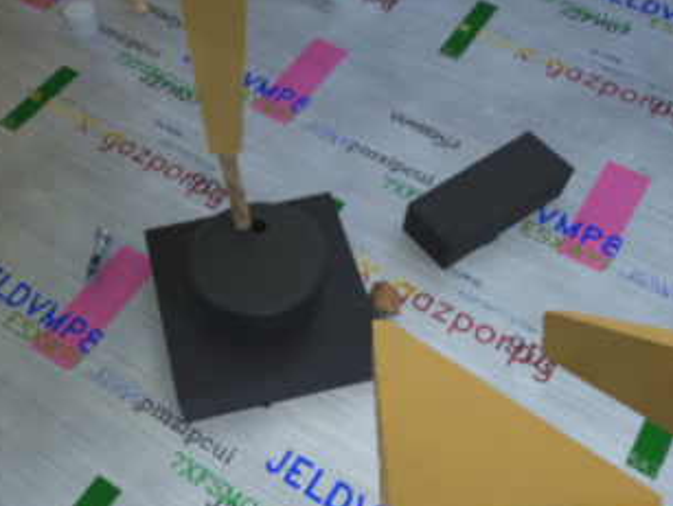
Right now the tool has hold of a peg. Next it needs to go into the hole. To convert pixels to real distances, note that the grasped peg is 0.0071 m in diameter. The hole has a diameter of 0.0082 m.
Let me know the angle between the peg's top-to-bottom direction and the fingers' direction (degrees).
6 deg
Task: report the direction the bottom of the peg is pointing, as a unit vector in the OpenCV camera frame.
[0.10, 0.38, 0.92]
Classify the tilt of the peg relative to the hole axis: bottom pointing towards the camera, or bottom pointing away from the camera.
Away
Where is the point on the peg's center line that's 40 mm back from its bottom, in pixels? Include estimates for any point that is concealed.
[229, 166]
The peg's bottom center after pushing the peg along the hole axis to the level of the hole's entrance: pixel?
[243, 227]
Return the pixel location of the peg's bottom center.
[243, 224]
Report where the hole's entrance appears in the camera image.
[258, 226]
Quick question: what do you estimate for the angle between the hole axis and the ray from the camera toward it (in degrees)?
38 deg
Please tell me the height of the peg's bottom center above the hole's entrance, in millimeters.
2.6 mm
